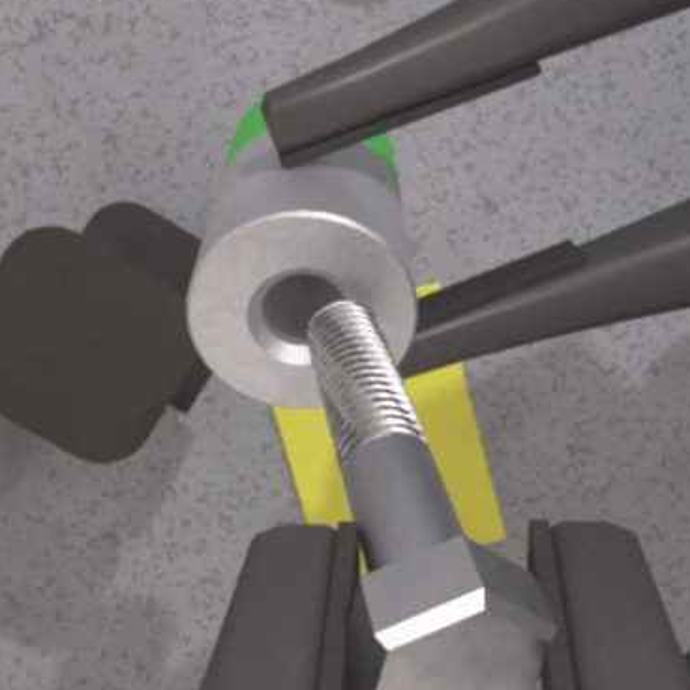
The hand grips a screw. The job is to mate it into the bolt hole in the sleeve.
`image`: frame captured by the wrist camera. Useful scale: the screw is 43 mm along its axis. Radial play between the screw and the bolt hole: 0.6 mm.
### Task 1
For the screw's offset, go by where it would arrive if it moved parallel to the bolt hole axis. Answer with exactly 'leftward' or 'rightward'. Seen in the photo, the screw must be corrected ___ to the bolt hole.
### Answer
leftward
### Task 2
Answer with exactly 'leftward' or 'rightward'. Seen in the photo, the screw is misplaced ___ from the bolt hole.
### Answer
rightward
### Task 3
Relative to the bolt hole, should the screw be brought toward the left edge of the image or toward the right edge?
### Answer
It should be brought toward the left edge.
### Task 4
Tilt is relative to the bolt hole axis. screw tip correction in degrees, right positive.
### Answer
9.4
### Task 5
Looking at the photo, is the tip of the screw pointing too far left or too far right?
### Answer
It's pointing too far left.
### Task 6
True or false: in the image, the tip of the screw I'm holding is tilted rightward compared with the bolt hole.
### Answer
False
